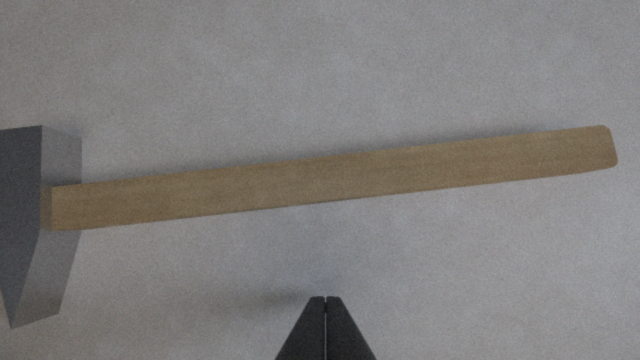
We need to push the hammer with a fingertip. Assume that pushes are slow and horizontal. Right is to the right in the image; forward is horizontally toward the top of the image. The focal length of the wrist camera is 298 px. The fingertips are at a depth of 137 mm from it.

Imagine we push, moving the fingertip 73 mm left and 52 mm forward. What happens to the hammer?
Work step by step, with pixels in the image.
The push goes from (325, 300) to (175, 188).
In the image, it goes mostly left.
The center of mass is at (87, 201). Projected to the push's height, it's at (94, 202).
The push's line passes above the center of mass.
Pushing left, above the center of mass, turns it counterclockwise.
Answer: It slides, and turns counterclockwise by about 15° (seen from above).

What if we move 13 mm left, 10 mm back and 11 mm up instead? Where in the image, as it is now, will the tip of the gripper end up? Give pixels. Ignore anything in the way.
(294, 332)

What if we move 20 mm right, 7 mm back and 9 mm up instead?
(373, 324)

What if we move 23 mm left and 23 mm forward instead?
(276, 249)
